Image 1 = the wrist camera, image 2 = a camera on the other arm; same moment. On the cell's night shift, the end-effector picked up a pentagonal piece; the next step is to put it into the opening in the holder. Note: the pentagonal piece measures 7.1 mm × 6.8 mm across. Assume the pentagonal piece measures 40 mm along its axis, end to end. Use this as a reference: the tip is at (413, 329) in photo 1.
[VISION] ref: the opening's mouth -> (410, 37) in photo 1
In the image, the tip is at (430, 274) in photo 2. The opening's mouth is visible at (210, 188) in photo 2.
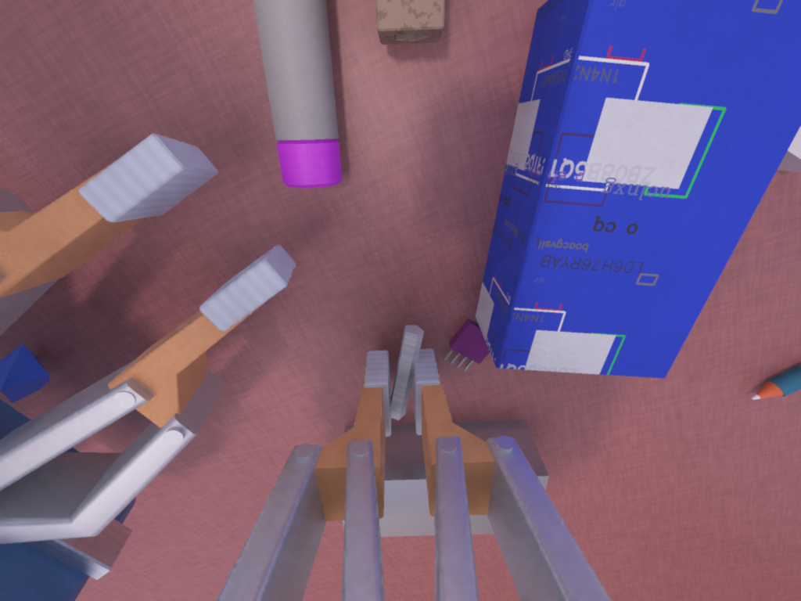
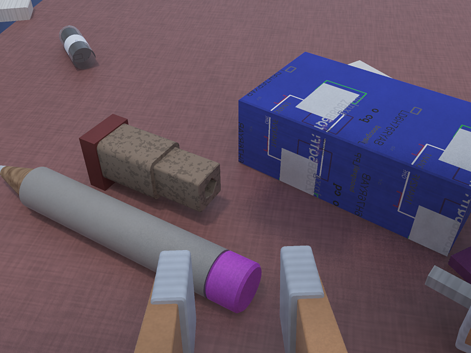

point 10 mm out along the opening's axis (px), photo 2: (232, 196)
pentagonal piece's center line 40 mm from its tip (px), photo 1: (396, 412)
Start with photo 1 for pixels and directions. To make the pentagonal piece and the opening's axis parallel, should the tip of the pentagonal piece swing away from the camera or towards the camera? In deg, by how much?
towards, 1.0 degrees
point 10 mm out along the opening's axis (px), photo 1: (410, 85)
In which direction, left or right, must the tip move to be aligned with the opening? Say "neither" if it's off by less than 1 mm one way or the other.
neither
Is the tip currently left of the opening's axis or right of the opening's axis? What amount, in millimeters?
0 mm
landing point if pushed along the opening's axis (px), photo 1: (409, 37)
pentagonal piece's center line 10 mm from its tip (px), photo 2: (460, 290)
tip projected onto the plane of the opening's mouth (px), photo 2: (210, 188)
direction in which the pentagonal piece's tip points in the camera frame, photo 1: [0.16, -0.89, -0.43]
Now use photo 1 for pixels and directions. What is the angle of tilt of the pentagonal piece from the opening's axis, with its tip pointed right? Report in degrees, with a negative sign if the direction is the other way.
11.1
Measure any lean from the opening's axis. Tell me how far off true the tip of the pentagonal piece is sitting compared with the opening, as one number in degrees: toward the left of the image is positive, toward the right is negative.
-11.1°
